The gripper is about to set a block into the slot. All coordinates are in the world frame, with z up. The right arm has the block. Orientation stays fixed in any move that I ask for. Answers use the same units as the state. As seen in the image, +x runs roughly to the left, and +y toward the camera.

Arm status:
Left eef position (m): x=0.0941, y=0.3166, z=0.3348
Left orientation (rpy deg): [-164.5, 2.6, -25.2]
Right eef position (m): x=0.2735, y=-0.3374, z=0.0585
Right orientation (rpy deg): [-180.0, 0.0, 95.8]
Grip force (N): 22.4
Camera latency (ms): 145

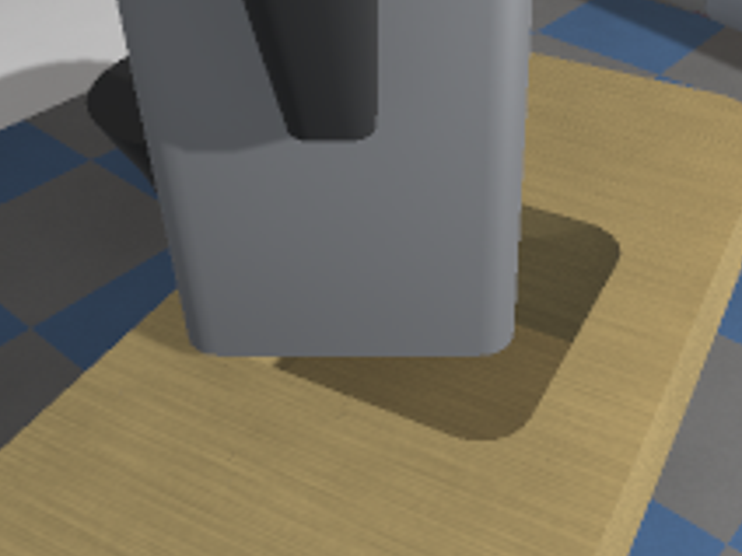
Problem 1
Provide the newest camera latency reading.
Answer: 145 ms

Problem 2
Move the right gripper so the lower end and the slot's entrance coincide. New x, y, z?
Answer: x=0.2653, y=-0.3346, z=0.0573
